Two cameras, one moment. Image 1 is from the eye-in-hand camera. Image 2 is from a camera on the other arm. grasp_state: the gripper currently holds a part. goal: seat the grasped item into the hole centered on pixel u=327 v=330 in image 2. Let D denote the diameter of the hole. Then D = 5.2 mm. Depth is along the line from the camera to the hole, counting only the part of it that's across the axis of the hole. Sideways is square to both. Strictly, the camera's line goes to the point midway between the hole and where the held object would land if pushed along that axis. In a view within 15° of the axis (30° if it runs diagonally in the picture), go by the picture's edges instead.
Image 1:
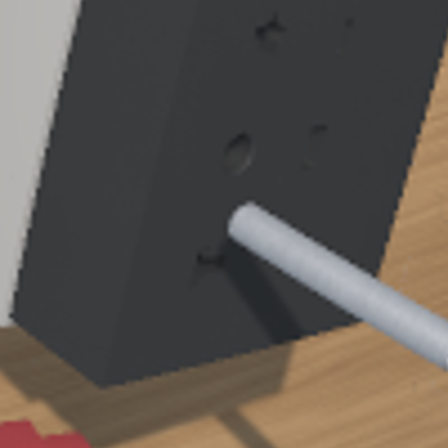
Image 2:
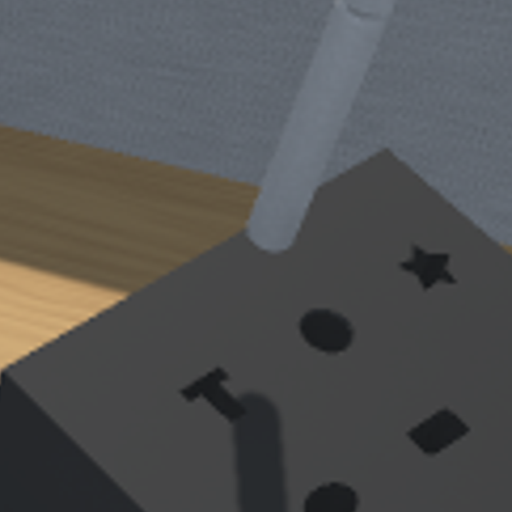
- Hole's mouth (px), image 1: (238,154)
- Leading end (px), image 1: (240,219)
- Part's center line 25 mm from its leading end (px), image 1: (412,325)
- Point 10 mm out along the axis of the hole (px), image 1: (298,186)
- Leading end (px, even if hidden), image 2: (269,235)
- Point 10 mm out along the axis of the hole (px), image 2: (358,262)
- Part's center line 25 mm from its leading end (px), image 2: (343,54)
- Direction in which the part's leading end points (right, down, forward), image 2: [-0.14, 0.52, 0.84]
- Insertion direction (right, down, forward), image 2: [-0.16, 0.59, 0.79]
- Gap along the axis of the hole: 9 mm
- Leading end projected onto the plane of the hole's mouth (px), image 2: (244,296)
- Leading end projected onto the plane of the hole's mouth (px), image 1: (187,188)

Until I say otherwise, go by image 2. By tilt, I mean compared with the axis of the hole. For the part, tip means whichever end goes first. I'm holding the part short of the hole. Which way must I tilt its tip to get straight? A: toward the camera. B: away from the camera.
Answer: A

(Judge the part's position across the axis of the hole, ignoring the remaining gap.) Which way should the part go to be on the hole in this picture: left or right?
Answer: right

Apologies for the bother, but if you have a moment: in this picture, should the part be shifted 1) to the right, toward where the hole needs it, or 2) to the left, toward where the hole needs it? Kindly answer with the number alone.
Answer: 1
